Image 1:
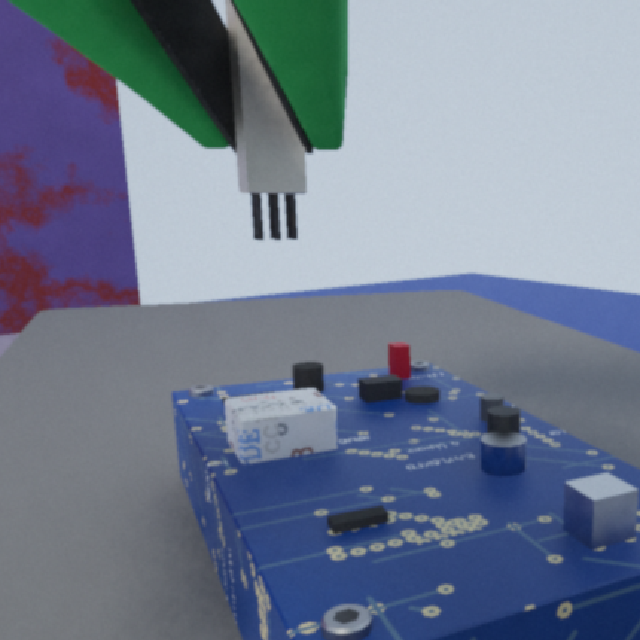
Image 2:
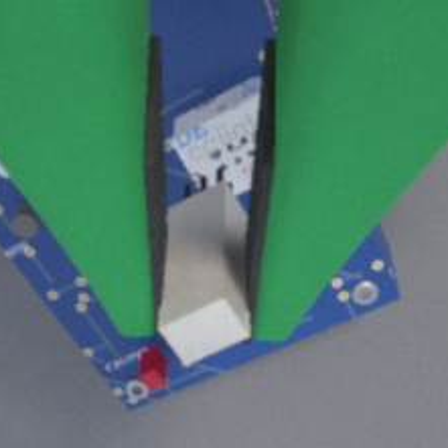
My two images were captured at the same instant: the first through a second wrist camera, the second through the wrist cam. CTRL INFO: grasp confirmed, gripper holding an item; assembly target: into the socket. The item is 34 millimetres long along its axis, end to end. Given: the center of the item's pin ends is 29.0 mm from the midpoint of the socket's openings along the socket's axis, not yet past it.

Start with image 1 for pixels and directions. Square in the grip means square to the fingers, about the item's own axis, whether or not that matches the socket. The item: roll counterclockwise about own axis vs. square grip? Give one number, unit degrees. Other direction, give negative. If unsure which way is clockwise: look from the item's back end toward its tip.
32

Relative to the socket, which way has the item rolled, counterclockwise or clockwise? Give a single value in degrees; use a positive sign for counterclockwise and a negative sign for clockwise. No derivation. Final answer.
2

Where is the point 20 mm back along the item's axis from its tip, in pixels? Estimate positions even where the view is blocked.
(267, 101)

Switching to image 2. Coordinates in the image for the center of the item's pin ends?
(208, 186)

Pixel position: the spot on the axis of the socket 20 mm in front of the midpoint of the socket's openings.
(234, 216)

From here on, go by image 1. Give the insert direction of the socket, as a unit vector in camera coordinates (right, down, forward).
[-0.01, 0.97, 0.25]

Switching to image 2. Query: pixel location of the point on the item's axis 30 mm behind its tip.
(204, 312)

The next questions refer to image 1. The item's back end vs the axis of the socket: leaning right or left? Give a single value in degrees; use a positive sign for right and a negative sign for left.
0

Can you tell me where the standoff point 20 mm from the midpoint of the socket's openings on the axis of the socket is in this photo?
(272, 288)

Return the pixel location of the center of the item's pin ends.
(275, 239)

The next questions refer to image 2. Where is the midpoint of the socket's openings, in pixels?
(234, 154)

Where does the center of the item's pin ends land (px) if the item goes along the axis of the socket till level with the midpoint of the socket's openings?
(211, 96)

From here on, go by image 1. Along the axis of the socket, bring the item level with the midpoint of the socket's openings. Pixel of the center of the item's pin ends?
(287, 419)

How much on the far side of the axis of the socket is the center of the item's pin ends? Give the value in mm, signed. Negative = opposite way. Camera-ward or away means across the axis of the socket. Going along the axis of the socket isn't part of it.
-10.4

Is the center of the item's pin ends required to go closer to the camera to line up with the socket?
No

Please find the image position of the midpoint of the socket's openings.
(279, 402)
